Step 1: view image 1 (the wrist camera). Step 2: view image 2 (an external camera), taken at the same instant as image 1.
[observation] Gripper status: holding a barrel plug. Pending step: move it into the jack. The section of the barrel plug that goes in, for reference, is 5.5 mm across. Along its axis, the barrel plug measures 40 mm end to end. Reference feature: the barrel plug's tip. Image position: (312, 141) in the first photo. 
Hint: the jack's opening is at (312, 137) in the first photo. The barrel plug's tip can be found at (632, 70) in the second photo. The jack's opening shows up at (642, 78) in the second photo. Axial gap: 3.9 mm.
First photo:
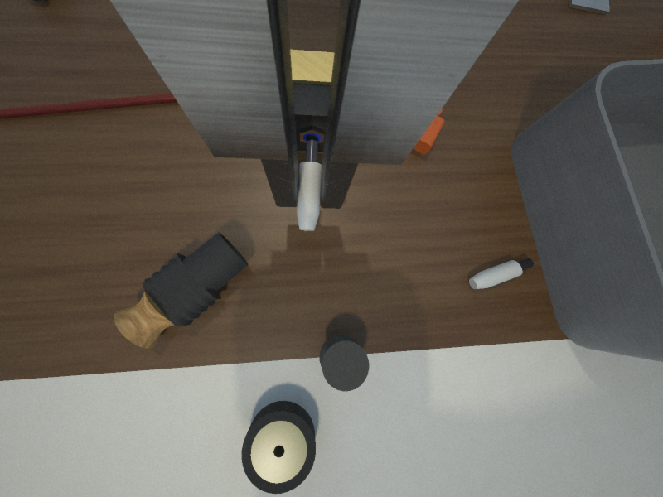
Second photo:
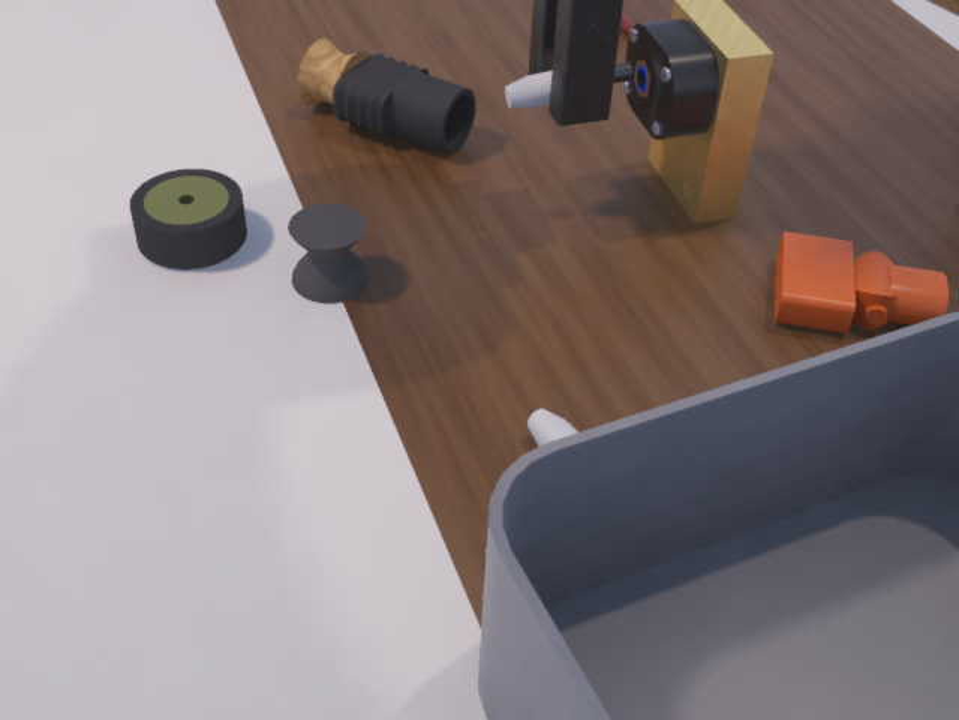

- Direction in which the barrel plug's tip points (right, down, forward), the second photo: [0.97, -0.23, 0.11]
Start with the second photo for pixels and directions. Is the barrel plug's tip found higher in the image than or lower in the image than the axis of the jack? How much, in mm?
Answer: Higher, 2.9 mm
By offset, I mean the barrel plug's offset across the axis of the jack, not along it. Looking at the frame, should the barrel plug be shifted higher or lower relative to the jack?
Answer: Lower
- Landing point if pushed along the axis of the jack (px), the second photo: (643, 68)
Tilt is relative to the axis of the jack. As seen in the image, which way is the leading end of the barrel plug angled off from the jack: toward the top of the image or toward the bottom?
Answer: top
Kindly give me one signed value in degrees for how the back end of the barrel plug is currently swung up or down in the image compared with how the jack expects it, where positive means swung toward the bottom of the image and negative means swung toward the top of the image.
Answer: +5°
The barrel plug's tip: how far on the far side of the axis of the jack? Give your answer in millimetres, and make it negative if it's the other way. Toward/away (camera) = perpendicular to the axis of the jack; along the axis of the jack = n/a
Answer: -2.0
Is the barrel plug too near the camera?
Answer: Yes
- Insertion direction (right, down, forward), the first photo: [0.01, -0.98, 0.20]
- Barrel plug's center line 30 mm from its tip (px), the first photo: (308, 207)
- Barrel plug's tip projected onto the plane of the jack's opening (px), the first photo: (312, 133)
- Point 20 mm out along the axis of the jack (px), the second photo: (581, 86)
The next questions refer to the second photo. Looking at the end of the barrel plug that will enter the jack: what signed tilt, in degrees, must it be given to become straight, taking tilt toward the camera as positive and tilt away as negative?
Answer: -6°
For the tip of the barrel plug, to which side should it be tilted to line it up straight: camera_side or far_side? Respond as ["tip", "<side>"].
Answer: ["tip", "far_side"]
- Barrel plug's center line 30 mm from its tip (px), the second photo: (538, 90)
